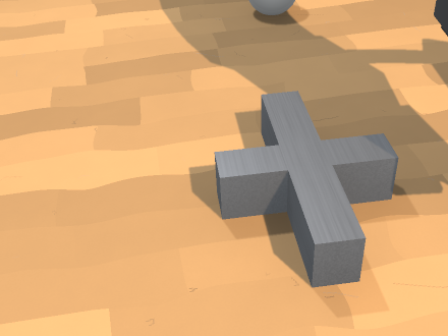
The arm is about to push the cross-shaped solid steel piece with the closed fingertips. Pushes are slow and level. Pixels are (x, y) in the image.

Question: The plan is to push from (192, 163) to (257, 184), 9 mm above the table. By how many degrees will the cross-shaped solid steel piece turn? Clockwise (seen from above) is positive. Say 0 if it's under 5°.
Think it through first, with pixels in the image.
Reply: In the image, it goes mostly right.
The center of mass is at (303, 175). Projected to the push's height, it's at (303, 181).
The push's line passes below the center of mass.
Pushing right, below the center of mass, turns it counterclockwise.
Answer: -23
